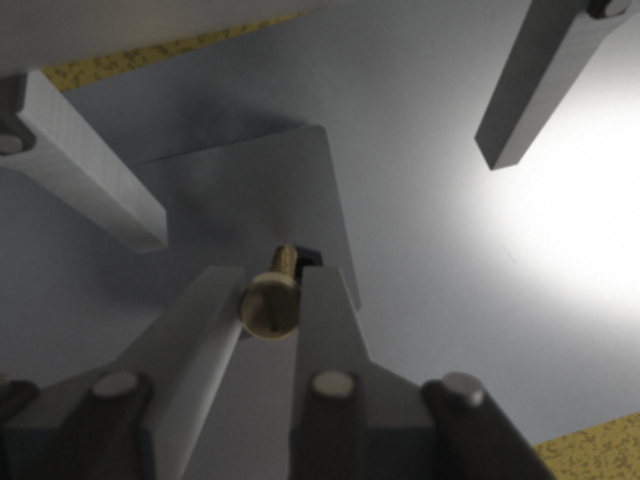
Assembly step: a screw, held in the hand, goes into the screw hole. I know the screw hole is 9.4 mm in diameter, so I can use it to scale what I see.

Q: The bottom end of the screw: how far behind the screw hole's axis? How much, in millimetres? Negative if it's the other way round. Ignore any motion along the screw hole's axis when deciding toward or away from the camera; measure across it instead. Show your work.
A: Tip at (285, 254), screw hole at (304, 268)
Gap along the axis ≈ 12.0 mm
Pushed straight in, it lands at (285, 244)
Its miss has a component of 25.9 px toward the viewer
Scale that way ≈ 2.43 px/mm
Offset = 25.9 / 2.43 = 10.7 mm
Answer: -10.7
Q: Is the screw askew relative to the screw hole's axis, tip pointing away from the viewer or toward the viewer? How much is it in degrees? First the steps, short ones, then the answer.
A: If it were straight, the screw would be seen about 19° from end-on
It's seen about 16° from end-on
Its tail end leans 19 - 16 = 3° toward the viewer, so its tip points away from the viewer
Answer: Away, 3°
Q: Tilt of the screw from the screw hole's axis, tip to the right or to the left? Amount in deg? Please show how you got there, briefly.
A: Tip at (285, 254)
50 mm back along its center line: (270, 310)
If it were straight, that would be at (287, 321)
The difference has a component of 15.3 px to the left
At about 4.26 px/mm, that's 15.3 / 4.26 = 3.6 mm
Its tail end leans asin(3.6 / 50) = 4° that way, so its tip points to the right
Answer: Right, 4°
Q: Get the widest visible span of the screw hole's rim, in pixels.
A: 24 px
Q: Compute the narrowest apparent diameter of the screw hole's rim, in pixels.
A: 22 px
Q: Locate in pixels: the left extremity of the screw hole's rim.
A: (292, 269)
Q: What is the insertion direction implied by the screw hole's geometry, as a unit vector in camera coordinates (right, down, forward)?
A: [-0.09, -0.28, 0.95]
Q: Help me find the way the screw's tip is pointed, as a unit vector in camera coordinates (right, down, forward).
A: [-0.01, -0.23, 0.97]
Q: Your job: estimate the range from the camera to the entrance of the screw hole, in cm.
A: 15.8 cm
